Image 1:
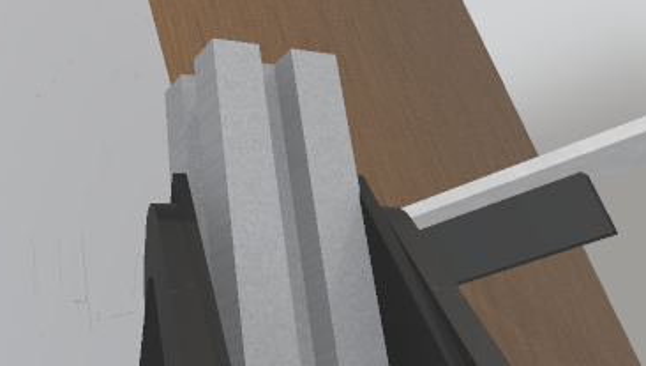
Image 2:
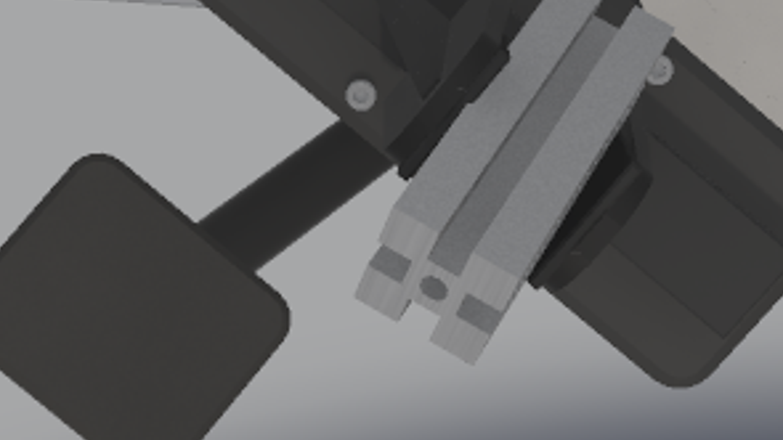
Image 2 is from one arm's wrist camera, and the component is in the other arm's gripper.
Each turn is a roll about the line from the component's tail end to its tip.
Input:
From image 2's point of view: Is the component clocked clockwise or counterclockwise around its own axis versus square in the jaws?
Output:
Counterclockwise
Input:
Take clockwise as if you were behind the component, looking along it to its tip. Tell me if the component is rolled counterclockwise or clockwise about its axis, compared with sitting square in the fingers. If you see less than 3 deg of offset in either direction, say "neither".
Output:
Clockwise
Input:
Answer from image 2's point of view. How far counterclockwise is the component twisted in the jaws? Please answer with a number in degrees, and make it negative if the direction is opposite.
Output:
14
